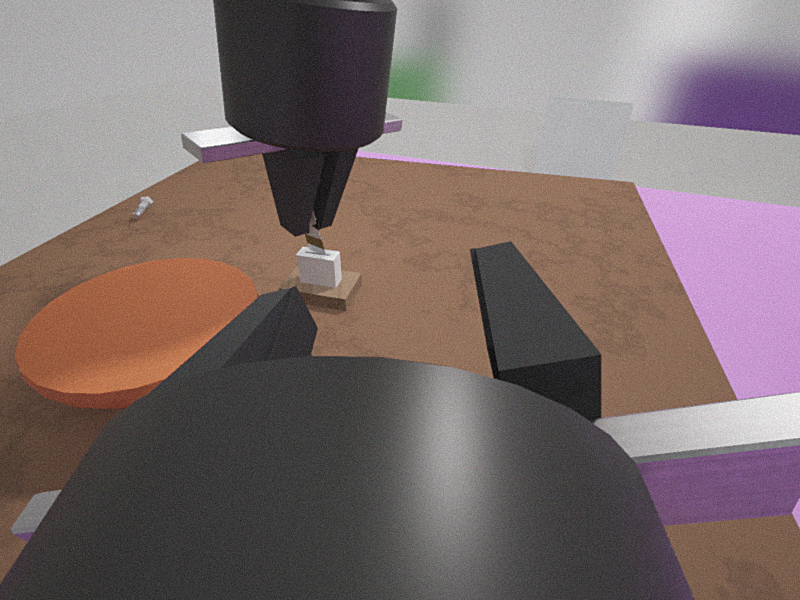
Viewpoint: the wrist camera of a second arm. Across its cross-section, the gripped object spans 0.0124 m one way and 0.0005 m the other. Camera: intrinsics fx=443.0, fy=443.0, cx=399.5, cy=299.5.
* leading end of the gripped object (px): x=317, y=252
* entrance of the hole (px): x=317, y=253
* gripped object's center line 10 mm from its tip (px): x=312, y=236
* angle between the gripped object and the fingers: 15.7°
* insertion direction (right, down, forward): [-0.01, 0.81, 0.59]
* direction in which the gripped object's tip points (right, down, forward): [0.13, 0.75, 0.65]
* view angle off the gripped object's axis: 58.1°

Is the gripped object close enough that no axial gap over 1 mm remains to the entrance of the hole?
yes
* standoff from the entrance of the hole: 0.6 mm
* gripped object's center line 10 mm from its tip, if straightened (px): x=315, y=235
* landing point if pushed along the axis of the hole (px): x=317, y=253

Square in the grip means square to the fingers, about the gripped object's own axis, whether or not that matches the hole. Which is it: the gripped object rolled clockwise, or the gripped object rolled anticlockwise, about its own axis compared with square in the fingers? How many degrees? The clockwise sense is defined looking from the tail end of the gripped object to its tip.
7.1° anticlockwise

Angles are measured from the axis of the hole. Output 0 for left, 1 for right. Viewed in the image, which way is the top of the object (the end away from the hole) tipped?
0

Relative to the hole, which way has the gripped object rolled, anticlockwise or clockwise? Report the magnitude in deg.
23.5° clockwise

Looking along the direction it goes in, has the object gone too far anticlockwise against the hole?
No
